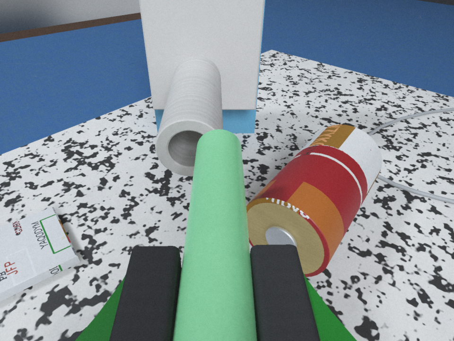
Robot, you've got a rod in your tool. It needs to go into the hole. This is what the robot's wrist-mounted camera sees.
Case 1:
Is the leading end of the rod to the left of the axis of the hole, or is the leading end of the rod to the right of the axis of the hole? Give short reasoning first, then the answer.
Tip at (219, 148), hole at (189, 150)
Gap along the axis ≈ 7.4 mm
Pushed straight in, it lands at (218, 136)
Its miss has a component of 28.5 px to the right
Scale that way ≈ 3.03 px/mm
Offset = 28.5 / 3.03 = 9.4 mm
Answer: right
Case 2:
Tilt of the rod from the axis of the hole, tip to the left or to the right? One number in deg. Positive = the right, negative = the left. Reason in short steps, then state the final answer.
Tip at (219, 148)
50 mm back along its center line: (215, 298)
If it were straight, that would be at (222, 299)
The difference has a component of 6.8 px to the left
At about 5.43 px/mm, that's 6.8 / 5.43 = 1.3 mm
Its tail end leans asin(1.3 / 50) = 1° that way, so its tip points to the right
Answer: 1
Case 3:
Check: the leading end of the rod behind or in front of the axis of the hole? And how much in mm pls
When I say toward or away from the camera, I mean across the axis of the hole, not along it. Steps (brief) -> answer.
Tip at (219, 148), hole at (189, 150)
Gap along the axis ≈ 7.4 mm
Pushed straight in, it lands at (218, 136)
Its miss has a component of 15.4 px toward the viewer
Scale that way ≈ 2.55 px/mm
Offset = 15.4 / 2.55 = 6.0 mm
Answer: 6.0 mm in front
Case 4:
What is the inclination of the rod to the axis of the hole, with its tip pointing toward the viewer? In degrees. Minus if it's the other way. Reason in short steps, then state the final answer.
If it were straight, the rod would be seen about 34° from end-on
It's seen about 33° from end-on
Its tail end leans 34 - 33 = 1° toward the viewer, so its tip points away from the viewer
Answer: -1
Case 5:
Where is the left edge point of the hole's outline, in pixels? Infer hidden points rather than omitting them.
(167, 149)
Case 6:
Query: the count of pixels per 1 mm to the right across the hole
3.0
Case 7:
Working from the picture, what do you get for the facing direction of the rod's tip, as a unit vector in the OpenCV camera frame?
[-0.01, -0.60, 0.80]
